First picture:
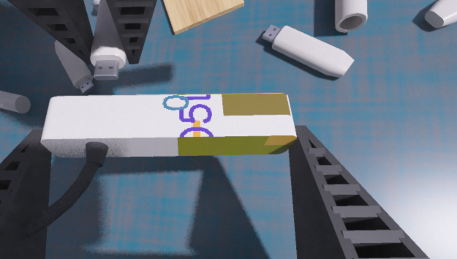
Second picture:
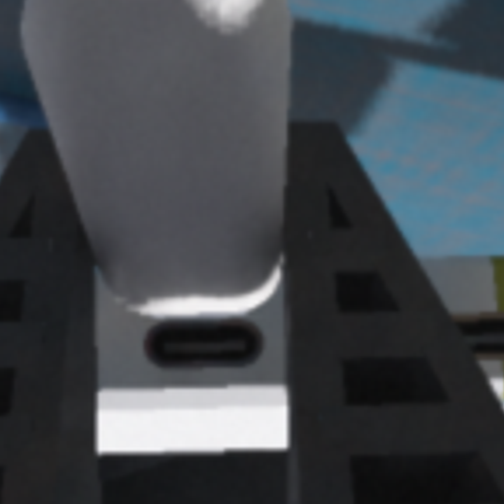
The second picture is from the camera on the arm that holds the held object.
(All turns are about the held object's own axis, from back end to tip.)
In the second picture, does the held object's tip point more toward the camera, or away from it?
Away
